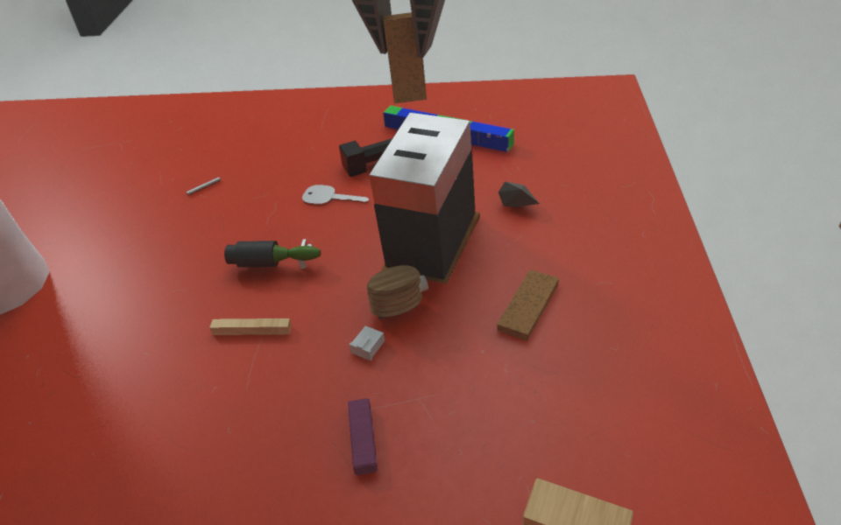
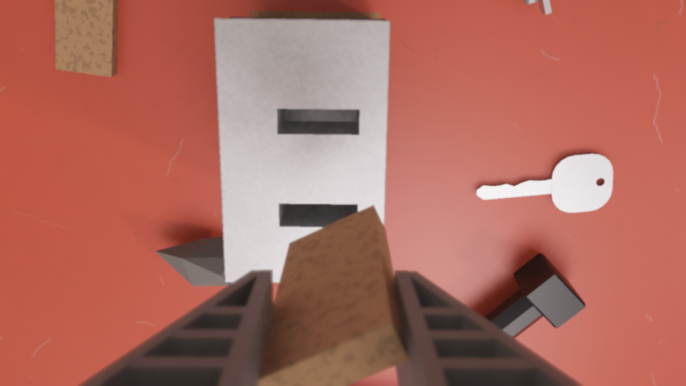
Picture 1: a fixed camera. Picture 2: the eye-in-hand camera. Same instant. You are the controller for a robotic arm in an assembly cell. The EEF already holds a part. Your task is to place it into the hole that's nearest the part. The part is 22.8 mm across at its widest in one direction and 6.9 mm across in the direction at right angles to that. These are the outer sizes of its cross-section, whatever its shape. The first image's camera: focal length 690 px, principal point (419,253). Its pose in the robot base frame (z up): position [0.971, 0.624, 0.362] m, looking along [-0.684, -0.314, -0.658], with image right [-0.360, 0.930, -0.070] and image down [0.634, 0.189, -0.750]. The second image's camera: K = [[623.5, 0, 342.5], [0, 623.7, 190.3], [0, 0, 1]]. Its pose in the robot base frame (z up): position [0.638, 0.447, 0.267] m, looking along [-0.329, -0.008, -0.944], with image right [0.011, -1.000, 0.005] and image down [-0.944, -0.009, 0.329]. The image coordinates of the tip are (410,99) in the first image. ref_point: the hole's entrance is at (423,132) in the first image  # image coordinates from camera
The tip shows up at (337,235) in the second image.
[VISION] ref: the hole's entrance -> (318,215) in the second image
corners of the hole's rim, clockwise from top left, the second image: (278,203), (358,204), (357,227), (279,226)
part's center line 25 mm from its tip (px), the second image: (335,275)
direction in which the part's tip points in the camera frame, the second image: [0.01, -0.26, 0.97]

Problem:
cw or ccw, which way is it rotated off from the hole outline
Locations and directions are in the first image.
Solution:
ccw

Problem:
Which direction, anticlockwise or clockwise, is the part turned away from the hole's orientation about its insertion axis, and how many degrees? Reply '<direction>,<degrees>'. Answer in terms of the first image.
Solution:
anticlockwise,26
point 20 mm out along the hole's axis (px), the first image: (421,108)
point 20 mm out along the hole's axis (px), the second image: (315,238)
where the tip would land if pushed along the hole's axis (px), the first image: (414,134)
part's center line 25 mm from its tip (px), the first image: (406,67)
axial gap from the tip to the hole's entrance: 29.9 mm

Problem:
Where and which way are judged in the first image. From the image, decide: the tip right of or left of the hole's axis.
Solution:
left

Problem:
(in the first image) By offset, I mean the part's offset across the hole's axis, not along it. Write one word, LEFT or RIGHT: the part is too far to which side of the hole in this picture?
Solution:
LEFT
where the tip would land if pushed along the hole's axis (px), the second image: (337,201)

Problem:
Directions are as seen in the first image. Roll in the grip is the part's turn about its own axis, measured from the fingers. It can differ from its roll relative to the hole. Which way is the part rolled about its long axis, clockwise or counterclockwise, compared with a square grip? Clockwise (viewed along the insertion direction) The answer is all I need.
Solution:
counterclockwise

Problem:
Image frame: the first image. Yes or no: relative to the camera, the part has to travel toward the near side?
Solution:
No

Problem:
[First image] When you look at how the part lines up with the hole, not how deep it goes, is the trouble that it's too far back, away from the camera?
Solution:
No
